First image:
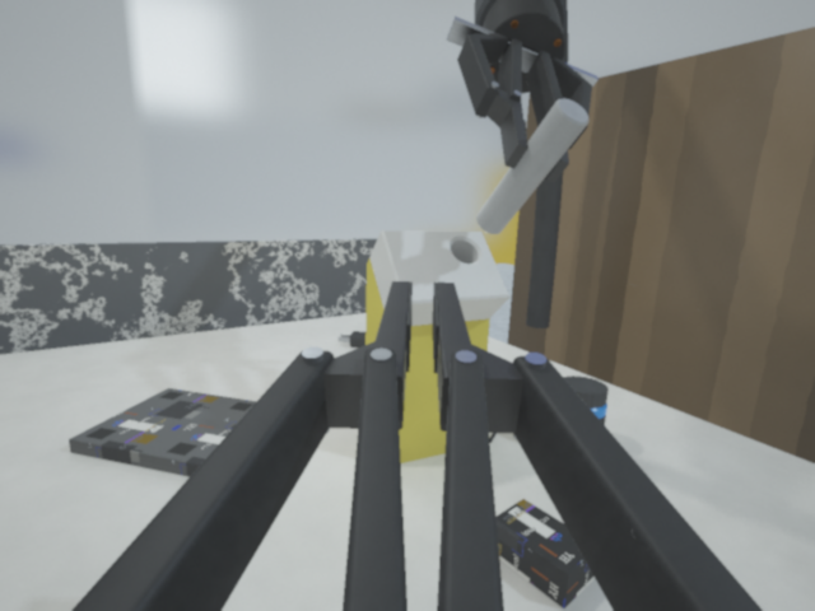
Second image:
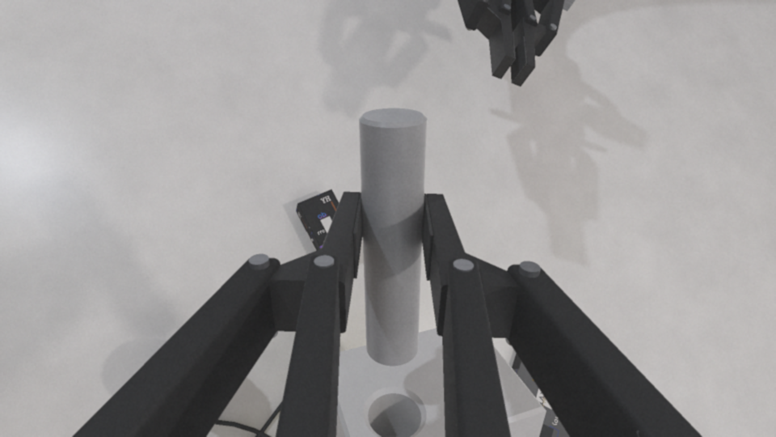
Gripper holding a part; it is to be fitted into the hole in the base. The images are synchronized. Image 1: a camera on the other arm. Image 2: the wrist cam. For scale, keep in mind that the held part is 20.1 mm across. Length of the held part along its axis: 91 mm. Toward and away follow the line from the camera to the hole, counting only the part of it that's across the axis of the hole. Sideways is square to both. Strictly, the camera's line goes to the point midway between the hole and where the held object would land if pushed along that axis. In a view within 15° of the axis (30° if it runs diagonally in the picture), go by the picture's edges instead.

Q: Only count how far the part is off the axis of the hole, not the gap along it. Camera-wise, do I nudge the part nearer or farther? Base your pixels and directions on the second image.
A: nearer
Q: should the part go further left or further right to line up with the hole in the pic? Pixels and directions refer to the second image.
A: further right
